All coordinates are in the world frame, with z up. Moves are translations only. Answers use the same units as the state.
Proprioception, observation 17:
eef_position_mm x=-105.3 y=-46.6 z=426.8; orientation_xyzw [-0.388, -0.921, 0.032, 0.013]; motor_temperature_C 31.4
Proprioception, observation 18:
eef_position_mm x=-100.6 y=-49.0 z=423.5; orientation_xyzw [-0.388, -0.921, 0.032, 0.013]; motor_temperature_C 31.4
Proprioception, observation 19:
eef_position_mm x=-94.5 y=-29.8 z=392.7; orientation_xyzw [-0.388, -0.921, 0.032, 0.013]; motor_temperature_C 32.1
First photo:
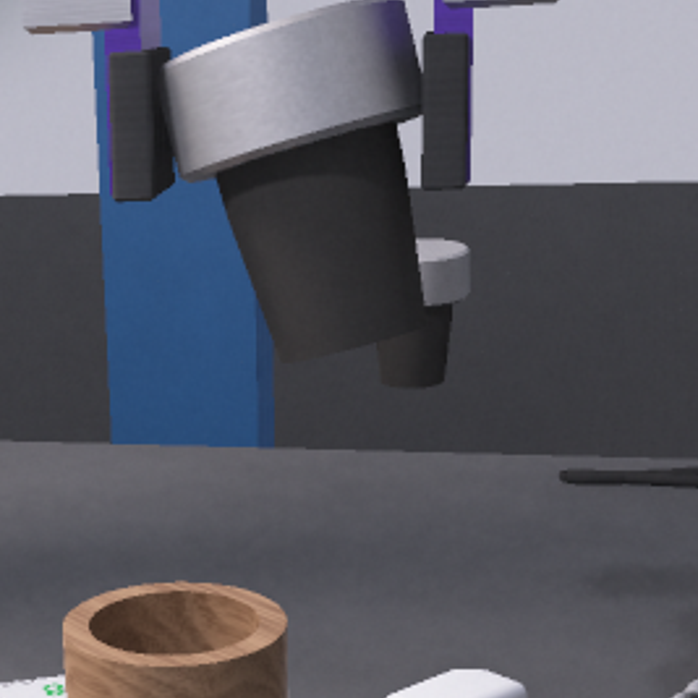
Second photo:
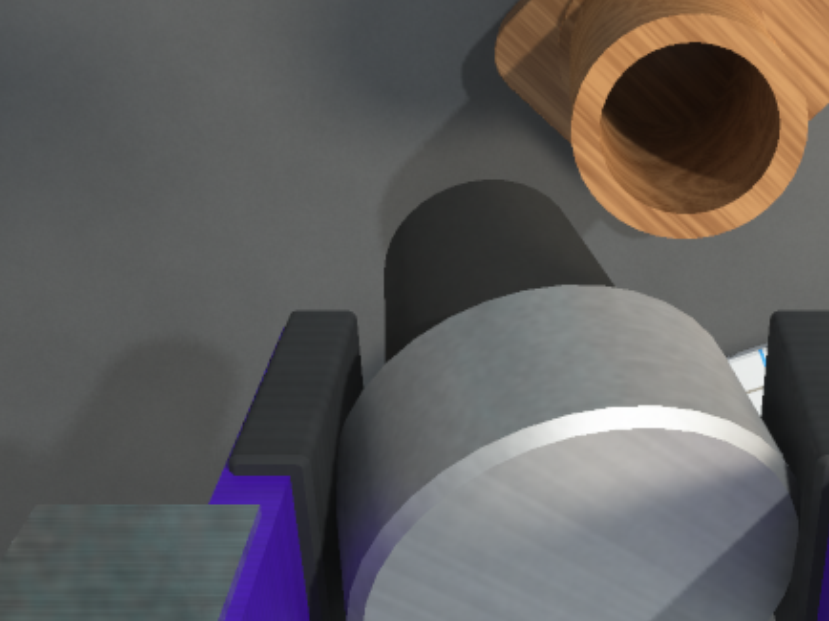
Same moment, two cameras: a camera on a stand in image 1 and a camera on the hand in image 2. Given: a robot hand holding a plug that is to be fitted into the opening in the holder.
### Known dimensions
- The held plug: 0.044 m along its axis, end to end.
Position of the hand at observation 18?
x=-100.6 y=-49.0 z=423.5

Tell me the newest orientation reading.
[-0.388, -0.921, 0.032, 0.013]

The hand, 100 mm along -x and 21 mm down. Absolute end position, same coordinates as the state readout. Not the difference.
x=-194.5 y=-29.8 z=371.7
